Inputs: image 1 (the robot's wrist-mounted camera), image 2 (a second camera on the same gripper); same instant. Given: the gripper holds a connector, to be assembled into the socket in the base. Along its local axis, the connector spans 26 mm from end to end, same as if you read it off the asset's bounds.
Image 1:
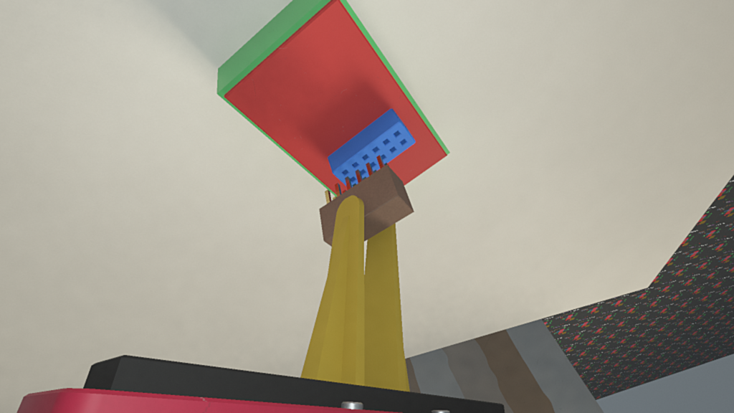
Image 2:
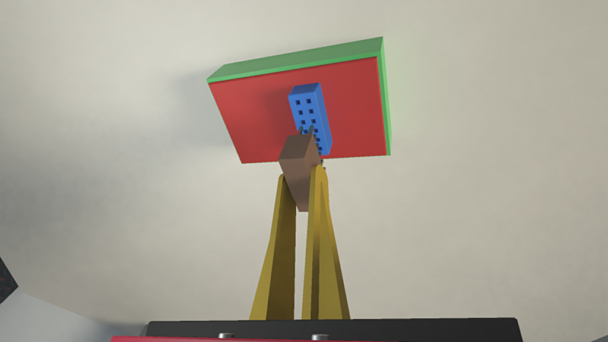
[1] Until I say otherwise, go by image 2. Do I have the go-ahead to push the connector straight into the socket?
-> Not yet. Swing the connector's back end 2 degrees left and 4 degrees toward the camera, pivoting on its leading end. Shift the connector 5.9 mm left and 8.5 mm toward the camera. Then push it straight in.
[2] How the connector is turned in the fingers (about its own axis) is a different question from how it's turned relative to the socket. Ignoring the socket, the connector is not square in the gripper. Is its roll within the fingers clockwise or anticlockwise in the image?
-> Clockwise
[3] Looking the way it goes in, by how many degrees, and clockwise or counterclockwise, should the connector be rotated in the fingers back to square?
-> It should be rotated 12° counterclockwise back to square.
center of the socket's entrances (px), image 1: x=374, y=157
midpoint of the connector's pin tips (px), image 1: x=356, y=178
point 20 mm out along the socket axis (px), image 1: x=389, y=189
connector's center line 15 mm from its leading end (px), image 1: x=362, y=204
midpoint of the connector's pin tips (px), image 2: x=313, y=148
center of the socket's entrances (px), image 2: x=309, y=126
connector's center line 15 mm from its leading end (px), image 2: x=306, y=169
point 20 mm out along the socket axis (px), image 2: x=298, y=150
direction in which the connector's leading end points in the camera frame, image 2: [0.22, -0.67, 0.71]
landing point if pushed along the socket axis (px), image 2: x=314, y=145
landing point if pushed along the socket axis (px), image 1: x=354, y=173
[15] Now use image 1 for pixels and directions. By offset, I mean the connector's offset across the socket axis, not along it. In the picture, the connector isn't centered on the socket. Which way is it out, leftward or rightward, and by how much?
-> Leftward, 9.8 mm
